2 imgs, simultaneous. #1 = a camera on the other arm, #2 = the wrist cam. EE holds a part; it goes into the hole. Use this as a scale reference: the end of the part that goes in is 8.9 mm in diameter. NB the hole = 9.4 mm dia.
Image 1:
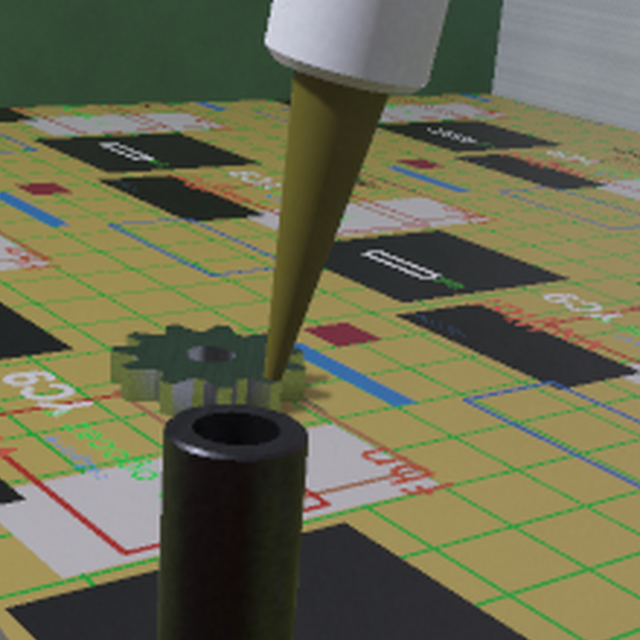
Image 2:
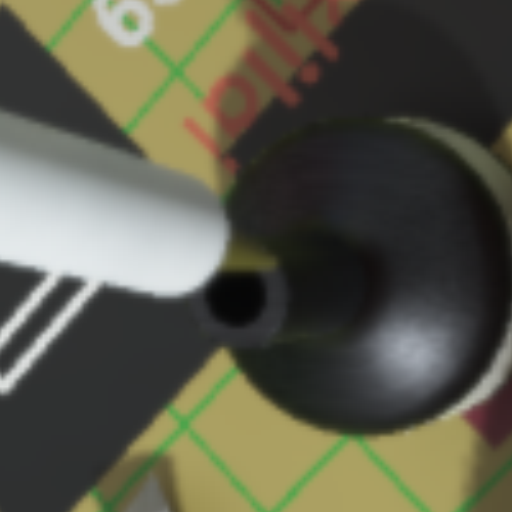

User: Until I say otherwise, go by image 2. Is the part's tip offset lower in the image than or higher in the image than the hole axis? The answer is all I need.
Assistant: higher
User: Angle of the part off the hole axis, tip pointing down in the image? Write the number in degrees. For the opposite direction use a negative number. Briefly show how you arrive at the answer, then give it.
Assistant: Tip at (271,261)
50 mm back along its center line: (93,212)
If it were straight, that would be at (94,282)
The difference has a component of 69.7 px up in the image
At about 9.04 px/mm, that's 69.7 / 9.04 = 7.7 mm
Its tail end leans asin(7.7 / 50) = 9° that way, so its tip points down in the image
Final answer: 9
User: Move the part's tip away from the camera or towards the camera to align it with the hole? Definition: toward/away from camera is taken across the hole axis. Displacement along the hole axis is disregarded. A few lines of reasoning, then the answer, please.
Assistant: Image 2: tip at (271,261), hole at (235,294)
Image 1: tip at (272,377), hole at (236,428)
Let g be the gap along the axis, d the offset away from image 2's camera, and s the offset downward in image 2
s ≈ -3.7 mm
In image 2 it looks -5.3 mm out along the axis: 0.41 g + 0.91 d + 0.01 s = -5.3
In image 1 it looks 5.2 mm out along the axis: 0.93 g + 0.37 d + 0.02 s = 5.2
Solving: g = 9.7 mm, d = -10.2 mm
Final answer: away
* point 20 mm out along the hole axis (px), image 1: (247,243)
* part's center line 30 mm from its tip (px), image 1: (345,66)
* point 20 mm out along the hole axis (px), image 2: (172,303)
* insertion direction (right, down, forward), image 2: [0.48, 0.00, 0.87]
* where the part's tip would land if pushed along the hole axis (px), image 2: (299,258)
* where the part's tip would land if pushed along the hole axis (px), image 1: (266,469)
